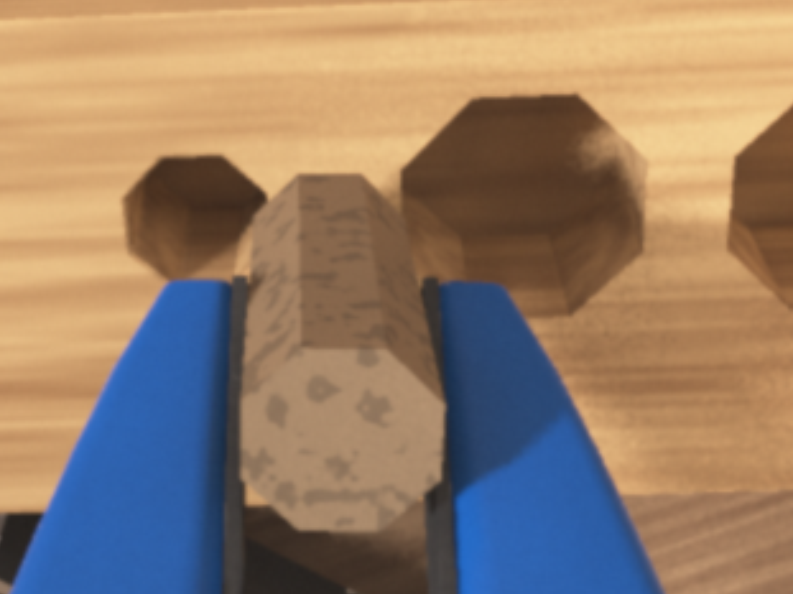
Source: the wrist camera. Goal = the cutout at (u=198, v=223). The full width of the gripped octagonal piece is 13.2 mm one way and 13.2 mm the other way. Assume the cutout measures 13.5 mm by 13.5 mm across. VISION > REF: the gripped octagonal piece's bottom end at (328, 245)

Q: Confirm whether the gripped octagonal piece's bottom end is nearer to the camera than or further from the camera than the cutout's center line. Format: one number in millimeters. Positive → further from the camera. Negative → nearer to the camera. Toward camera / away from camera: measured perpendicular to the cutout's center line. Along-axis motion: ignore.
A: -4.2
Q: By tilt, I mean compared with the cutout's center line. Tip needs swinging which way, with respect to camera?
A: Toward the camera.
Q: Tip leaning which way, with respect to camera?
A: Away from the camera.
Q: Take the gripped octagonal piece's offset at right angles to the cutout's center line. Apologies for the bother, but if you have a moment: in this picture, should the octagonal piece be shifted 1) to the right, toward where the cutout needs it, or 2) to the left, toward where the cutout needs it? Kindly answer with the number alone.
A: 2
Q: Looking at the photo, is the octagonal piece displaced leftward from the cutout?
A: No
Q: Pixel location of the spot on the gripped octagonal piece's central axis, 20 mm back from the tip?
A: (334, 328)
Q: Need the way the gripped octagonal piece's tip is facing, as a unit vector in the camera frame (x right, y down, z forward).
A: [-0.01, -0.40, 0.92]
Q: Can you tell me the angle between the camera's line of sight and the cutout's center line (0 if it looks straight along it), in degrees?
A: 25
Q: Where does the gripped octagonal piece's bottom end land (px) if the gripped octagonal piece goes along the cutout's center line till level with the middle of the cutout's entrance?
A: (329, 199)
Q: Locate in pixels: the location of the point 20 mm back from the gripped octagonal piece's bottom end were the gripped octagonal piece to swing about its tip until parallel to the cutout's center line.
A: (325, 354)
